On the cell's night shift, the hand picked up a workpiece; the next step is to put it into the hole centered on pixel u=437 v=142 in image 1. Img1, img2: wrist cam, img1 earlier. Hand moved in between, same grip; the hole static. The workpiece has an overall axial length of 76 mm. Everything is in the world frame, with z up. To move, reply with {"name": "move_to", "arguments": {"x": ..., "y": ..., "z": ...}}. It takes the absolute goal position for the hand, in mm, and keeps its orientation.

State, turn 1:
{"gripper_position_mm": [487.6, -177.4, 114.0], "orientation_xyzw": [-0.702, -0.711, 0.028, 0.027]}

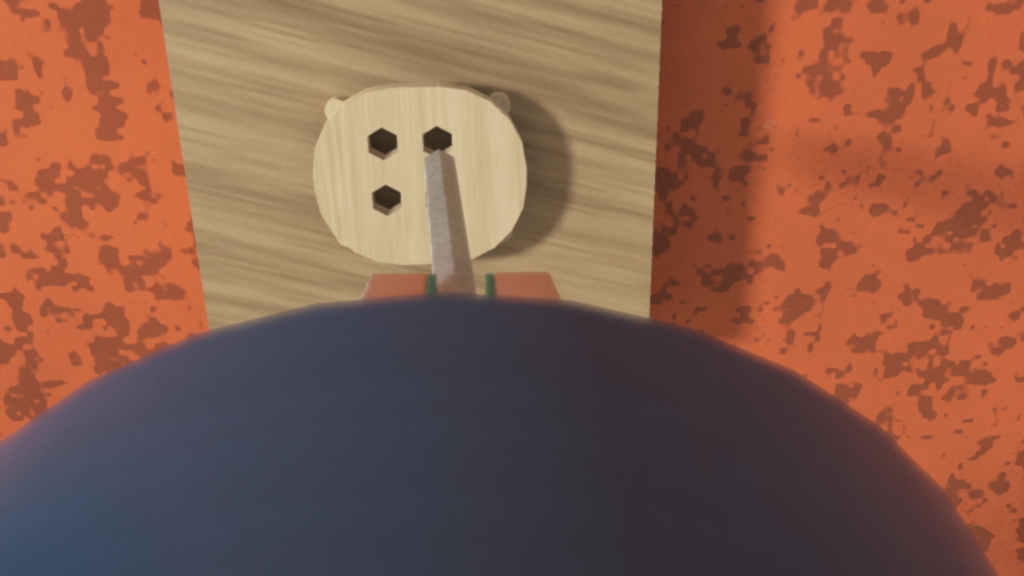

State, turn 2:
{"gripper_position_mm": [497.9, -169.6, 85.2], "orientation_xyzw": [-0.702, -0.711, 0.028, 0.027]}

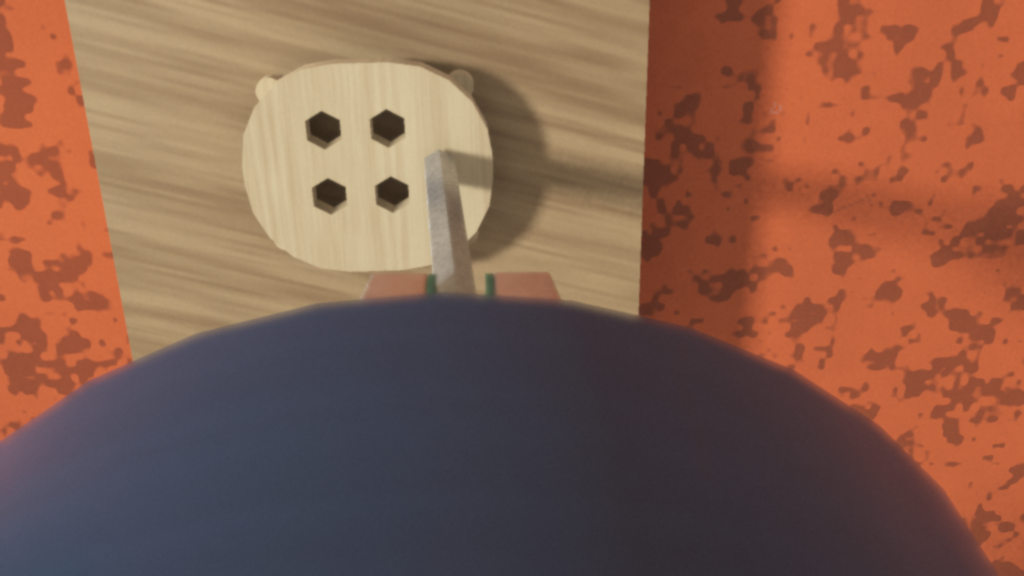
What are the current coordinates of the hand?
[497.9, -169.6, 85.2]

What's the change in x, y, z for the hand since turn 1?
[10.3, 7.8, -28.8]

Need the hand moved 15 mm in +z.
{"name": "move_to", "arguments": {"x": 497.9, "y": -169.6, "z": 100.2}}
